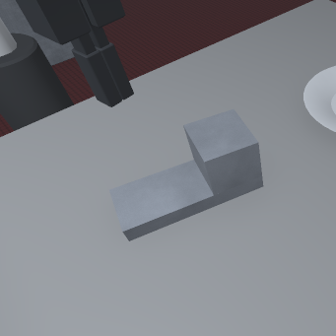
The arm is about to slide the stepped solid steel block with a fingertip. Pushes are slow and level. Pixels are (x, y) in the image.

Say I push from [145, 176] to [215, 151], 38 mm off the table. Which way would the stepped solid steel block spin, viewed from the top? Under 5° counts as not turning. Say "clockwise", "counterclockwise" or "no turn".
no turn
